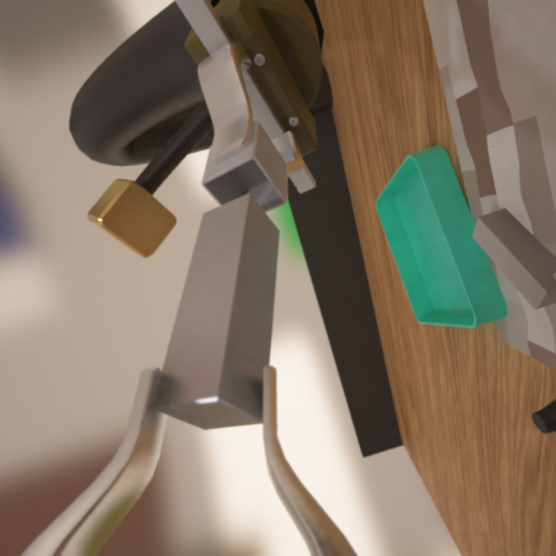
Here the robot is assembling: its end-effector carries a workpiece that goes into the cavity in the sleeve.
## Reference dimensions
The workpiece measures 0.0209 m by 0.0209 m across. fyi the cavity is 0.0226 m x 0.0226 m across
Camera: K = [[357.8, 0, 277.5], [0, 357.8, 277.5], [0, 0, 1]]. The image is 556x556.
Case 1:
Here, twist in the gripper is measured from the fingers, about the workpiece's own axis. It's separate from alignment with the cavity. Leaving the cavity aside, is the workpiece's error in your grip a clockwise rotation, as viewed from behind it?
No

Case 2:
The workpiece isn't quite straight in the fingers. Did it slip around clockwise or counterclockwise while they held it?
It slipped around counterclockwise, 30 degrees.

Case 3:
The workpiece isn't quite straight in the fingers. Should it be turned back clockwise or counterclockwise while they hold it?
It should be turned back clockwise, 30 degrees.

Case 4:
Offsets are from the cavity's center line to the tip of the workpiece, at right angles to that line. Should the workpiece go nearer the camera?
Yes

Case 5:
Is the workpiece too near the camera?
No

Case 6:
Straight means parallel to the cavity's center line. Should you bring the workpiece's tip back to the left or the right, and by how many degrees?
The left, 2°

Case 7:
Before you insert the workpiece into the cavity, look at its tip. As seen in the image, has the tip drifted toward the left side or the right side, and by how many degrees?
The right side, 2 degrees

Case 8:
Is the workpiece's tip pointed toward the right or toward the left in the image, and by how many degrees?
Toward the right, 2°

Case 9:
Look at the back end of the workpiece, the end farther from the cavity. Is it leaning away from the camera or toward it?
Away

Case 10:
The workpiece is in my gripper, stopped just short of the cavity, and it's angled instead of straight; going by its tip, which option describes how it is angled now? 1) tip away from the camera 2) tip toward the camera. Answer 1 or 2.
2

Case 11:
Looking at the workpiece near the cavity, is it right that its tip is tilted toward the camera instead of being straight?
Yes
